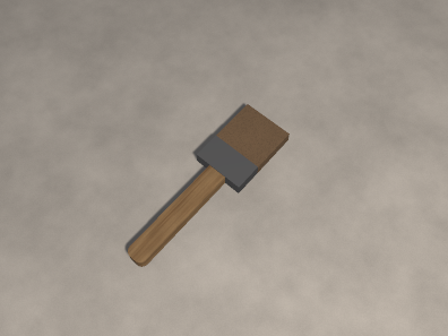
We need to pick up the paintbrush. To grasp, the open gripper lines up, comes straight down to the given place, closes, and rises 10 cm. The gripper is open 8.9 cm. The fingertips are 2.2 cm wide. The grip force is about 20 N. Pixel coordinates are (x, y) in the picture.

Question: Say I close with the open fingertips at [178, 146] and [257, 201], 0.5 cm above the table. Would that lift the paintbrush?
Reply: Yes
